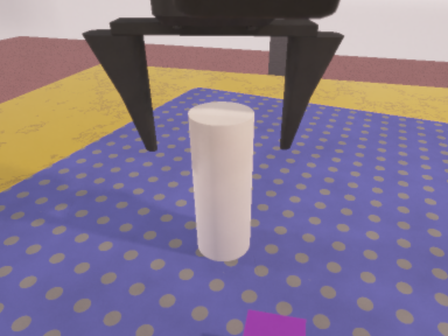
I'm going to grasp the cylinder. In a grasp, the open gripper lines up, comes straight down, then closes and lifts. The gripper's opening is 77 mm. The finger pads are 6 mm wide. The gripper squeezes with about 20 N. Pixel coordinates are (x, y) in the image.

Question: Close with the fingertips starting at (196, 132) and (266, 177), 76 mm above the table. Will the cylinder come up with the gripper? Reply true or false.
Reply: true
